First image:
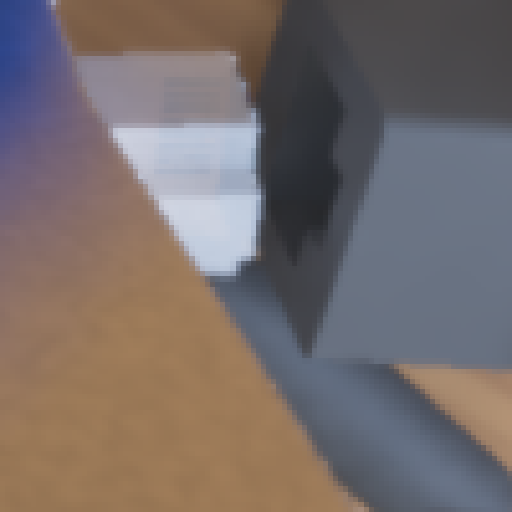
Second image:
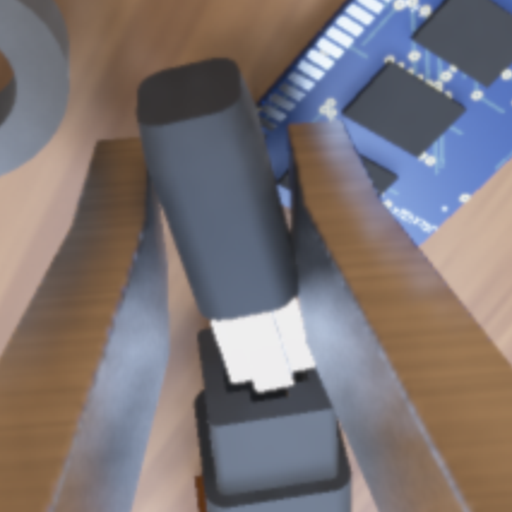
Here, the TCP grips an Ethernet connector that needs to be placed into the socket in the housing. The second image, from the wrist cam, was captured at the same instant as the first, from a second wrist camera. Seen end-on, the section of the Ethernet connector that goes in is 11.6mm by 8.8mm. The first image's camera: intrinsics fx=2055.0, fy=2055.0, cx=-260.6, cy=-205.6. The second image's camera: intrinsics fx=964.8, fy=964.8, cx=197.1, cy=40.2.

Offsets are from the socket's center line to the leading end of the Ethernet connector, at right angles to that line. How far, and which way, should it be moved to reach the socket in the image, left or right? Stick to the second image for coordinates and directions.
1.3 mm left
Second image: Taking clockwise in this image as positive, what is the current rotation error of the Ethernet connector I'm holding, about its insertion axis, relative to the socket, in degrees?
+4°
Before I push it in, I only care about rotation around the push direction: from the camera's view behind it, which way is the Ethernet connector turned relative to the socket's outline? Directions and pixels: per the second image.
Clockwise
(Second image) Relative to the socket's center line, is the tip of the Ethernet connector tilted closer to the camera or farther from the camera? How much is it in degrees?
closer, 1°
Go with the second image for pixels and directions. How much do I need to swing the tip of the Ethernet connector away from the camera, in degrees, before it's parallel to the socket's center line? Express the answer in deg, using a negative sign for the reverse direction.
1
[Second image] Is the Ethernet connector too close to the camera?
Yes.
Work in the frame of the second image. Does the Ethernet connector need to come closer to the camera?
No.
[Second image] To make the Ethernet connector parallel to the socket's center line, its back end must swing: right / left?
right
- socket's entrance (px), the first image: (302, 155)
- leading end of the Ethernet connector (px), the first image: (236, 162)
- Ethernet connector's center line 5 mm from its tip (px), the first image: (153, 165)
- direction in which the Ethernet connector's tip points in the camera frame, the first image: [1.00, -0.03, 0.00]
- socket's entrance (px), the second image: (263, 367)
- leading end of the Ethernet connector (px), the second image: (271, 356)
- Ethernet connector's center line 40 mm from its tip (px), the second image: (201, 134)
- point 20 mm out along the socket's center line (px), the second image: (255, 268)
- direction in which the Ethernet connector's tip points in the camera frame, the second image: [0.25, 0.83, 0.50]
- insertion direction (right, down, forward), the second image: [0.09, 0.84, 0.53]
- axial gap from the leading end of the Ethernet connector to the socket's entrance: 5.2 mm
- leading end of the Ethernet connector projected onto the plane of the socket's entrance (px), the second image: (273, 380)
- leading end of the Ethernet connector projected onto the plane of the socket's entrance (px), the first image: (319, 169)
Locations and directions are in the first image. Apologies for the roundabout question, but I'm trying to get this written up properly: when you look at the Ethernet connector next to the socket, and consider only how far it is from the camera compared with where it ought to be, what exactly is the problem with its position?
It's too close to the camera
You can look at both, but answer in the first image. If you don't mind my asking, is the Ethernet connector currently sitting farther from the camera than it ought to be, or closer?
closer
